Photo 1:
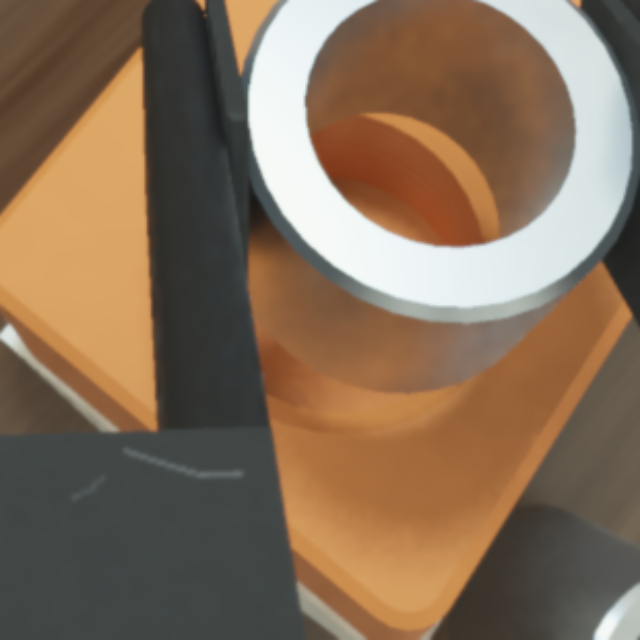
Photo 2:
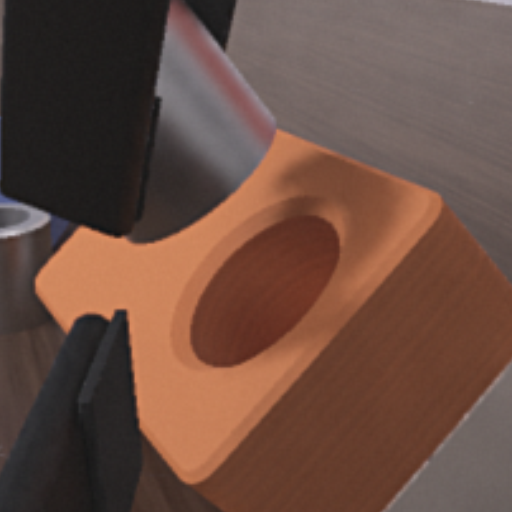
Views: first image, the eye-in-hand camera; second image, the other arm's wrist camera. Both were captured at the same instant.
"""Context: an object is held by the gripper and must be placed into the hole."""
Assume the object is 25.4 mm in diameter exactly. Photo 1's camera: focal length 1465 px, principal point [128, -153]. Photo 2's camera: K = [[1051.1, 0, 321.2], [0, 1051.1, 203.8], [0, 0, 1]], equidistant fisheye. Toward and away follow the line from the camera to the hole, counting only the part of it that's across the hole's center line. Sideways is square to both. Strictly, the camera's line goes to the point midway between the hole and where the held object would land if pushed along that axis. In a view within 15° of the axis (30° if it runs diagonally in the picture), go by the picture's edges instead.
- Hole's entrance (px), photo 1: [332, 247]
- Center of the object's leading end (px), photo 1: [386, 219]
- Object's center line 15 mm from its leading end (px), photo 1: [418, 155]
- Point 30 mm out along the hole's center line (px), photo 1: [338, 125]
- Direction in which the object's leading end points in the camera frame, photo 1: [0.01, 0.51, 0.86]
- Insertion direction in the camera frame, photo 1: [0.10, 0.52, 0.85]
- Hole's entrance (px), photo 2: [253, 280]
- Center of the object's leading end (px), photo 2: [197, 175]
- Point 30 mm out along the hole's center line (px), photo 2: [108, 136]
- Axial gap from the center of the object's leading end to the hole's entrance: 17.2 mm
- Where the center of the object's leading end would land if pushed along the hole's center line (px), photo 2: [275, 255]
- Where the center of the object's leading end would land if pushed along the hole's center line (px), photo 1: [377, 279]
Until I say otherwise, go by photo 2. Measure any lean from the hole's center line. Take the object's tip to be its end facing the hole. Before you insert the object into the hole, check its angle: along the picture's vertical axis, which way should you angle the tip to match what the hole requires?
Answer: Up
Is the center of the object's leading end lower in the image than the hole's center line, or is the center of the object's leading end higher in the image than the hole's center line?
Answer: Higher
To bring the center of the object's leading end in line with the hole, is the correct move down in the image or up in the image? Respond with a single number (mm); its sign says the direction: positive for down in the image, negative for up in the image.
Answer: 4.7
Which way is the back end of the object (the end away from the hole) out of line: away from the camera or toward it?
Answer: Away from the camera
